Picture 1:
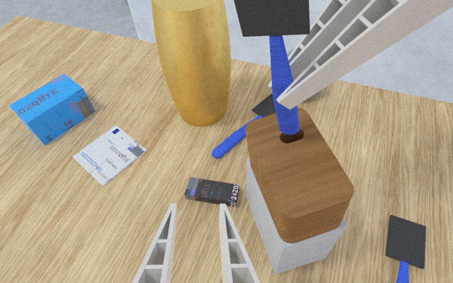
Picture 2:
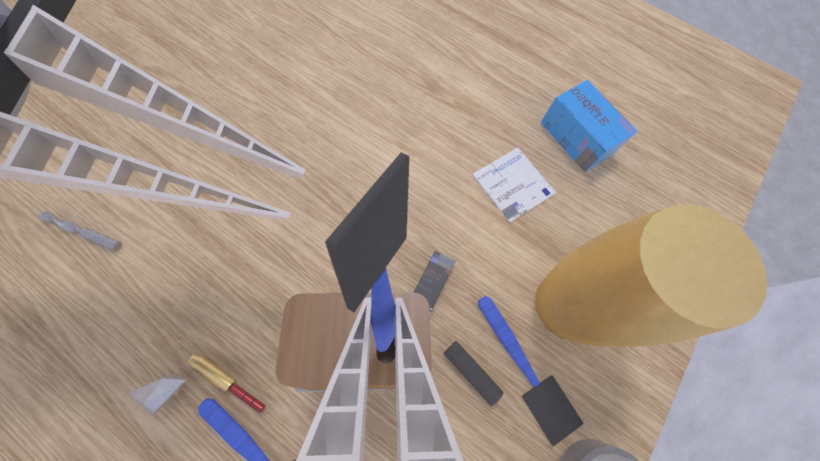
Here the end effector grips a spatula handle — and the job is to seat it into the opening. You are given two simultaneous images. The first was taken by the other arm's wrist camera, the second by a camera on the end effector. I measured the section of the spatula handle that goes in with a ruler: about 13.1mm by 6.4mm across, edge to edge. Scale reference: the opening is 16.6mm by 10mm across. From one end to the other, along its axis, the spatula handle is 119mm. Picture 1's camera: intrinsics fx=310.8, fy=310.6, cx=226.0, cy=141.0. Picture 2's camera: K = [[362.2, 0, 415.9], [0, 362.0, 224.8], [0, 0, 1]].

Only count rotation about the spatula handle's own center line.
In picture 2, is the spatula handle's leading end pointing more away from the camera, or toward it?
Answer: away

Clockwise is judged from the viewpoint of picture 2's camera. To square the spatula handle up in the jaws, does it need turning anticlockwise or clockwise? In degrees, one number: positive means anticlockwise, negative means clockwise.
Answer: 32

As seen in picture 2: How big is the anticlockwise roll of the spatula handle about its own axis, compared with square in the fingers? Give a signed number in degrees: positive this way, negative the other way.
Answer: -32
